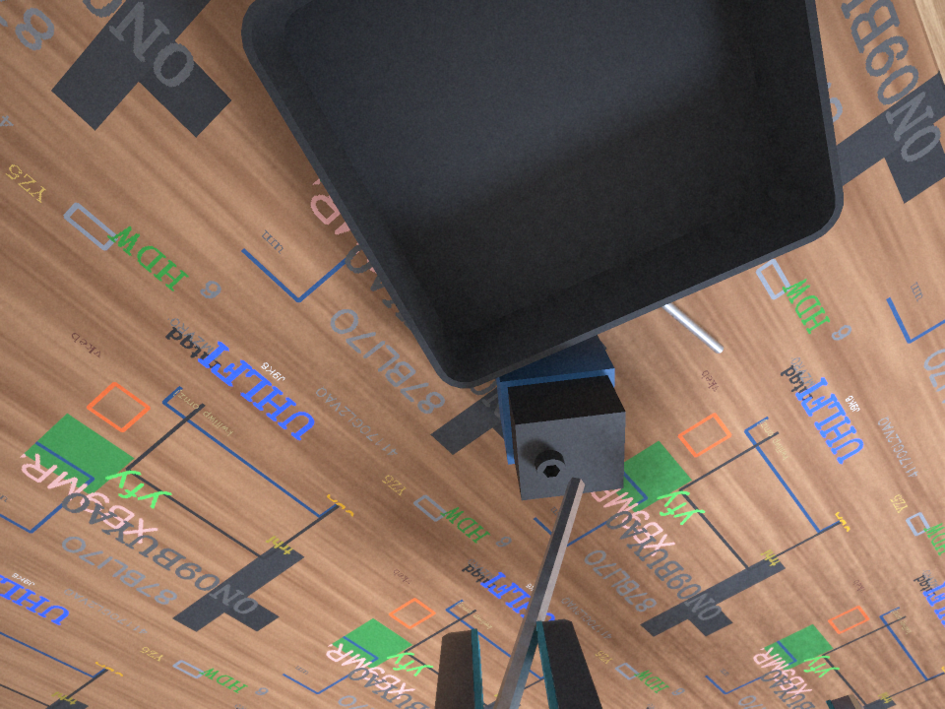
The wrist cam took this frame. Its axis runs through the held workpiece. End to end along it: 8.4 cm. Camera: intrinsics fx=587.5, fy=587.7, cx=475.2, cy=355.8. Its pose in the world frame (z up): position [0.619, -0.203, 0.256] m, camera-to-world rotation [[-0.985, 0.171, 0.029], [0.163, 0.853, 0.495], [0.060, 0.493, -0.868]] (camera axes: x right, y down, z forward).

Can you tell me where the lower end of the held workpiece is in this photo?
[576, 482]

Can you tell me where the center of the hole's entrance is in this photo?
[551, 471]

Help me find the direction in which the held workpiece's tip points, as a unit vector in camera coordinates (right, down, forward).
[0.35, -0.48, 0.80]

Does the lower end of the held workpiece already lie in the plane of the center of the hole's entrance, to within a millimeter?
no

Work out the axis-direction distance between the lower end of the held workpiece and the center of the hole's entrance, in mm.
12.5 mm

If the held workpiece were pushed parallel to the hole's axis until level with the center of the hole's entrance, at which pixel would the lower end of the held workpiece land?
[569, 457]

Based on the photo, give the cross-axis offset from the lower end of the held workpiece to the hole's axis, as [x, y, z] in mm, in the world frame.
[6.4, 4.7, 0.0]

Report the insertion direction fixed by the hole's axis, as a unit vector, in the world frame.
[0.00, 0.00, -1.00]

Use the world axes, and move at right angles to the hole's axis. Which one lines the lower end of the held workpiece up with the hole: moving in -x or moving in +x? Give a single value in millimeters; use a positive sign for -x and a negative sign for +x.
-6.4

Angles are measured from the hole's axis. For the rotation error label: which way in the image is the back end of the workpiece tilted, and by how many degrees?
Left, 23°

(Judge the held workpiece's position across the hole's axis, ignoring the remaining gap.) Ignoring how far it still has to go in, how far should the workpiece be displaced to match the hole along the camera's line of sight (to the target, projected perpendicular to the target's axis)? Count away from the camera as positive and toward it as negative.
+3.9 mm

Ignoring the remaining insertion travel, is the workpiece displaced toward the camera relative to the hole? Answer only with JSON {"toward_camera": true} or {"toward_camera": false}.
{"toward_camera": true}

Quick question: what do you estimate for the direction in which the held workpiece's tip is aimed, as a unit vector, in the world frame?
[-0.40, 0.04, -0.92]
